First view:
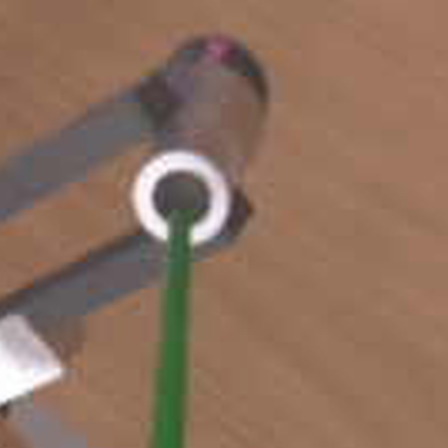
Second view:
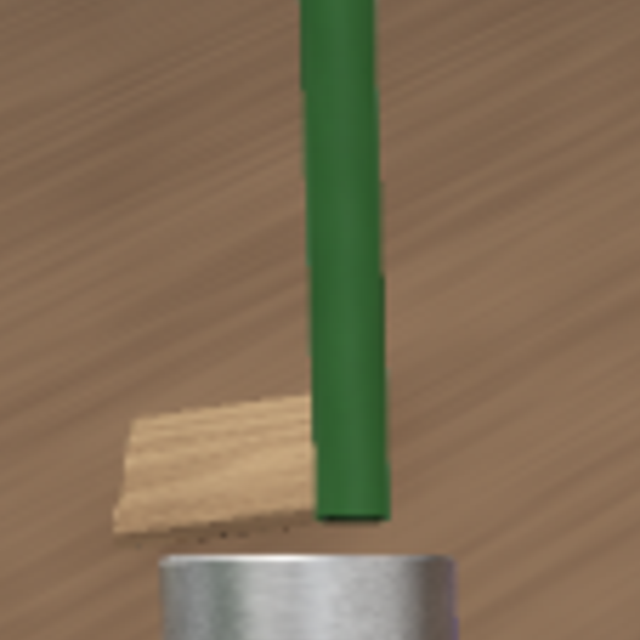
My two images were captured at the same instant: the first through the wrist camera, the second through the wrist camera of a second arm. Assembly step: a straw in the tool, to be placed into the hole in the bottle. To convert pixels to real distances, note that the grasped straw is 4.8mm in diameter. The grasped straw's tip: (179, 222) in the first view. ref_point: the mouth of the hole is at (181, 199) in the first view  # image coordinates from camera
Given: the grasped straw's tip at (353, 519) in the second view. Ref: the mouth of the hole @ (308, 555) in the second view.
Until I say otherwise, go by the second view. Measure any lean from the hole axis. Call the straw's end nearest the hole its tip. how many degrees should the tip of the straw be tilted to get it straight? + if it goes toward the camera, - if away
-6°

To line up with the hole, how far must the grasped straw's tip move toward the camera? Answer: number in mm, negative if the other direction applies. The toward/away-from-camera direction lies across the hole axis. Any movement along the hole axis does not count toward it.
-3.0

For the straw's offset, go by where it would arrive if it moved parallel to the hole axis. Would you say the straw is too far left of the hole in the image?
No

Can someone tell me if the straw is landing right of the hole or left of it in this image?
It's landing right of it.
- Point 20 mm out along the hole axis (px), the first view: (171, 233)
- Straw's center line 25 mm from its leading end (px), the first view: (177, 258)
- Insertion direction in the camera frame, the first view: [0.02, -0.53, 0.85]
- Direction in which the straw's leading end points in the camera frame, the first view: [-0.06, -0.46, 0.88]
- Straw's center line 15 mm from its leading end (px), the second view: (345, 283)
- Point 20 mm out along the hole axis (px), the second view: (299, 239)
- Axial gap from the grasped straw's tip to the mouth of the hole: 2.2 mm
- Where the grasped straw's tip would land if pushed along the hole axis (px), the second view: (354, 554)
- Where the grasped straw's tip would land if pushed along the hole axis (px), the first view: (180, 219)
